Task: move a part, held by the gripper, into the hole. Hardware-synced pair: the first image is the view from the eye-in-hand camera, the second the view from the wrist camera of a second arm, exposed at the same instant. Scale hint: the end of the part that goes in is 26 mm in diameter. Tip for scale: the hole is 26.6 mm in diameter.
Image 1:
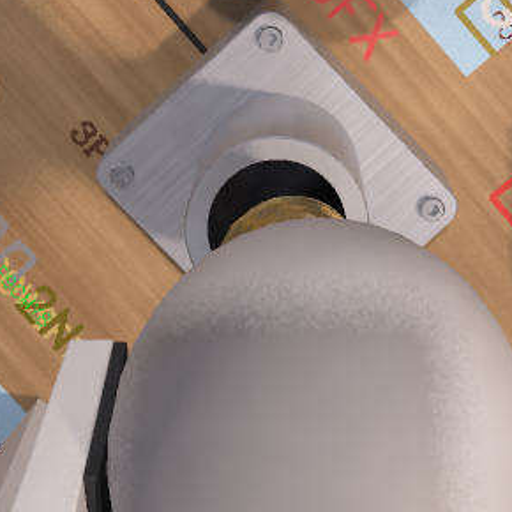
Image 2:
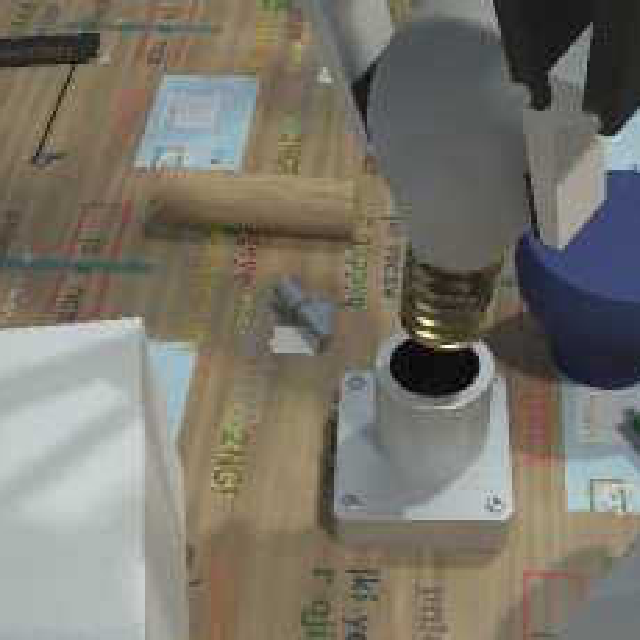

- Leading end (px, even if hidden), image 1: [290, 266]
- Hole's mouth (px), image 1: [277, 227]
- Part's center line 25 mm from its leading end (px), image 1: [301, 327]
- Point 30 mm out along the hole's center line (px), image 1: [275, 302]
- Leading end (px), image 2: [443, 321]
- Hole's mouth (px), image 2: [434, 364]
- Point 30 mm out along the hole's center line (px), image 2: [438, 277]
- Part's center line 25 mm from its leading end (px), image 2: [457, 241]
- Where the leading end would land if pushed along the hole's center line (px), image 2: [440, 368]
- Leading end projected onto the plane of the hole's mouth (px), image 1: [290, 227]

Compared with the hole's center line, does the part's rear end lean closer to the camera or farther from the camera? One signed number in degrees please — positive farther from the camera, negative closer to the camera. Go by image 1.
-4

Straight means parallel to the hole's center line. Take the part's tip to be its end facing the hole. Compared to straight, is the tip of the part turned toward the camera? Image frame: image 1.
No

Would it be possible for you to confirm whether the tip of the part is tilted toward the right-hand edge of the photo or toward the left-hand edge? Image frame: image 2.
It is tilted toward the left-hand edge.

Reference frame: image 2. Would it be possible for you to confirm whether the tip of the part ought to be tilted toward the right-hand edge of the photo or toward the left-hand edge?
It ought to be tilted toward the right-hand edge.

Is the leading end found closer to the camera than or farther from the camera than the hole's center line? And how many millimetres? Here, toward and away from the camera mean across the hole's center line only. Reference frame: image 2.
1.5 mm closer
